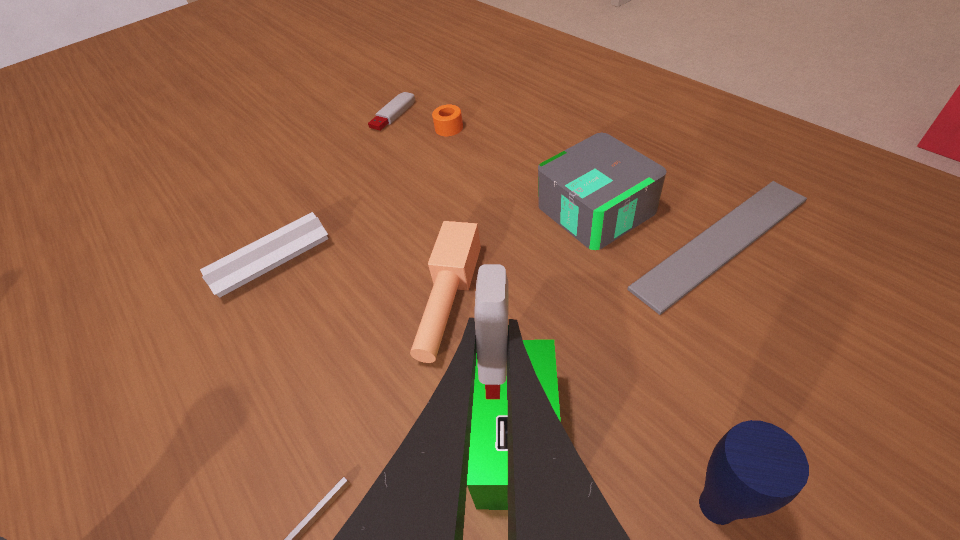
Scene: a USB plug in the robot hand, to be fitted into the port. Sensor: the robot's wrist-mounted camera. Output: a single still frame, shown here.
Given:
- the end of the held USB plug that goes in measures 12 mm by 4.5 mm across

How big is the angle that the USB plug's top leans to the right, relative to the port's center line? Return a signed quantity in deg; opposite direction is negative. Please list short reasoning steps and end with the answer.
Tip at (493,382)
30 mm back along its center line: (492,329)
If it were straight, that would be at (484,330)
The difference has a component of 7.7 px to the right
At about 3.68 px/mm, that's 7.7 / 3.68 = 2.1 mm
Its top leans asin(2.1 / 30) = 4° that way, so its tip points to the left
Answer: 4
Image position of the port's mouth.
(504,432)
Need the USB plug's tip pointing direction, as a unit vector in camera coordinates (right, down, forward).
[0.03, 0.66, 0.75]
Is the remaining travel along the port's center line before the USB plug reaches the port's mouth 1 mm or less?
No
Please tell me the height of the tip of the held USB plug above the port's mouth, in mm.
42.8
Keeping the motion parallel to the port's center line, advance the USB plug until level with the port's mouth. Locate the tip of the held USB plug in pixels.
(502,434)
